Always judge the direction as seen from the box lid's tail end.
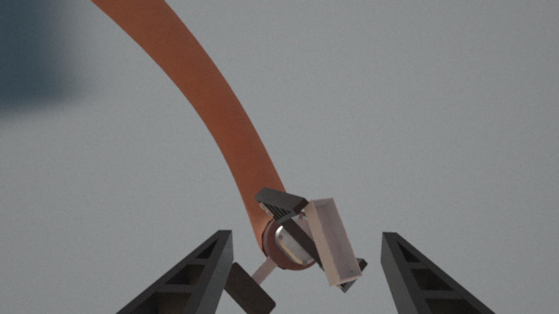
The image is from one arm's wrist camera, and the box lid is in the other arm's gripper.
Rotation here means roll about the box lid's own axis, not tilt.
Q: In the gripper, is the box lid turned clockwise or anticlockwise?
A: Anticlockwise

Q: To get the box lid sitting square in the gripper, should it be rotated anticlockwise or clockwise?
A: Clockwise
